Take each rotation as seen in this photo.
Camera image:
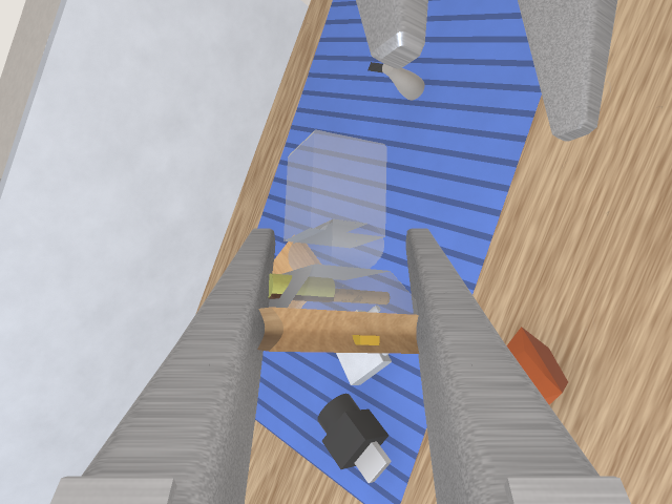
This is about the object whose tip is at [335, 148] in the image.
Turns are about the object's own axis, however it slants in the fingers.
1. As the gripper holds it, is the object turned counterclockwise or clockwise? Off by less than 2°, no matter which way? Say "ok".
clockwise
